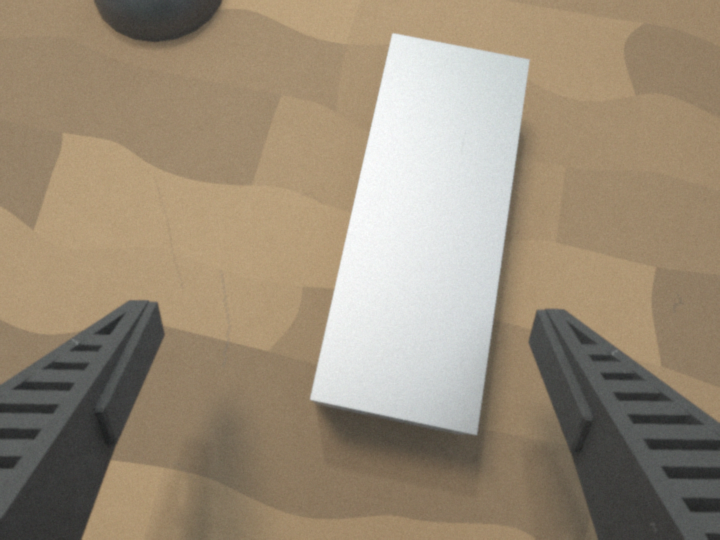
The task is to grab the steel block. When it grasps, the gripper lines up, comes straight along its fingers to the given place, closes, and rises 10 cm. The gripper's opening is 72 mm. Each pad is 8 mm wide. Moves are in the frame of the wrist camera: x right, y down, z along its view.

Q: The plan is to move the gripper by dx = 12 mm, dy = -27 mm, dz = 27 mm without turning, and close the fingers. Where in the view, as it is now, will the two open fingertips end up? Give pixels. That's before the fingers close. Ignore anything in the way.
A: (250, 196) and (545, 203)

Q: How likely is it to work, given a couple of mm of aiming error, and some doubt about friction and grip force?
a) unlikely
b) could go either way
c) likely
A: c

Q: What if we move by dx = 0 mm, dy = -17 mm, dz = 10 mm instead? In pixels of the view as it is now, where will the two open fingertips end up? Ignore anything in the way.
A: (177, 232) and (516, 240)

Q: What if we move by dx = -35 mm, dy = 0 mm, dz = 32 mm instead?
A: (68, 306) and (355, 312)

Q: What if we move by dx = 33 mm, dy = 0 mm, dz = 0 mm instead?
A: (333, 317) and (701, 325)

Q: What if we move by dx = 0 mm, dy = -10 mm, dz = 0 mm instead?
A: (162, 267) and (531, 276)

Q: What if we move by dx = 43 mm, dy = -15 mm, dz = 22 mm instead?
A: (379, 245) and (684, 252)
